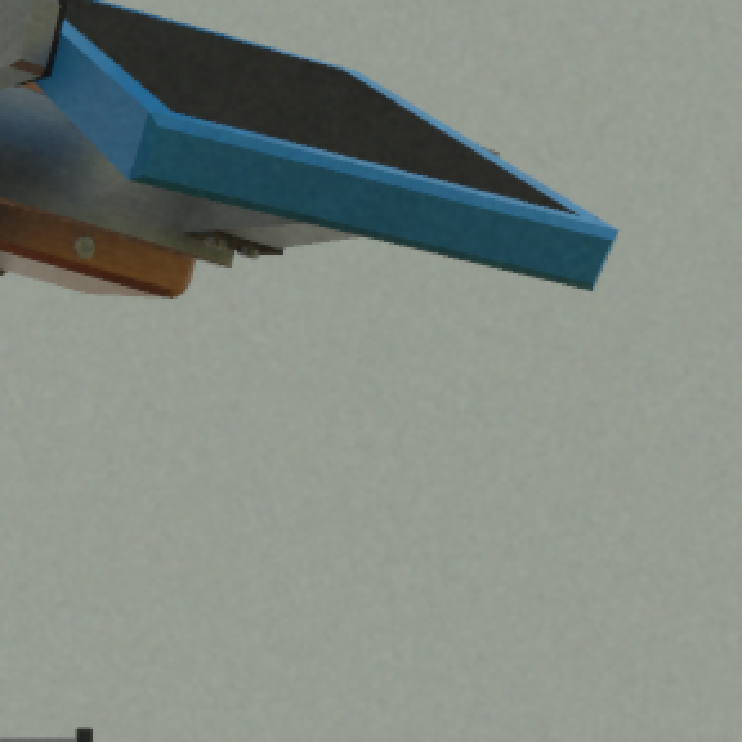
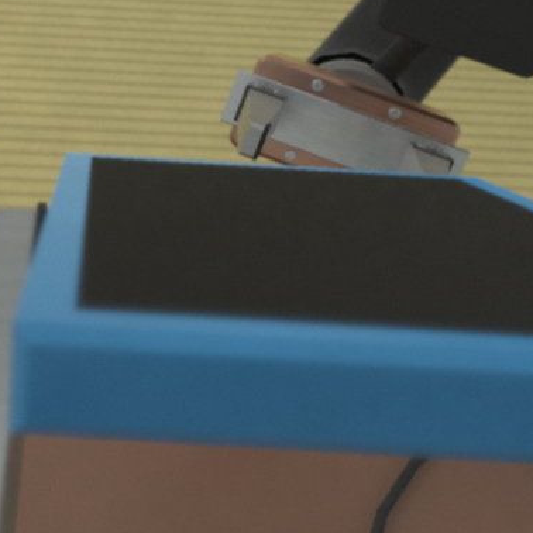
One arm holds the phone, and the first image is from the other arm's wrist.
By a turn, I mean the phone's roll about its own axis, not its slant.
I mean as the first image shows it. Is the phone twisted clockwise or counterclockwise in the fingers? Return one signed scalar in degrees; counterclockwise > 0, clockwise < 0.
3
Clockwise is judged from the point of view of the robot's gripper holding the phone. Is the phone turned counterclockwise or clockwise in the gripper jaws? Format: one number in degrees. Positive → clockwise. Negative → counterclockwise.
3
